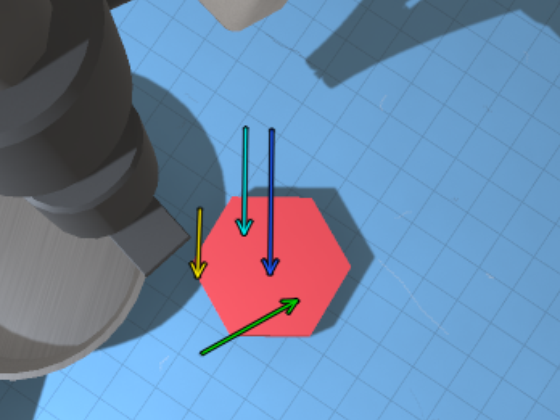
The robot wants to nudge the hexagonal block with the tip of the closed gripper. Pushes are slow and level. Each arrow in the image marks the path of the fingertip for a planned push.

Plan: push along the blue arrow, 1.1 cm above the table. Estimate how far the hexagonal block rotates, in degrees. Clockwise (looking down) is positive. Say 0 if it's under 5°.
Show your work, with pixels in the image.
The push goes from (271, 130) to (270, 273).
In the image, it goes mostly down.
The center of mass is at (270, 267).
The push's line passes through the center of mass.
Pushing down, through the center of mass, slides it with almost no turn.
Answer: 0
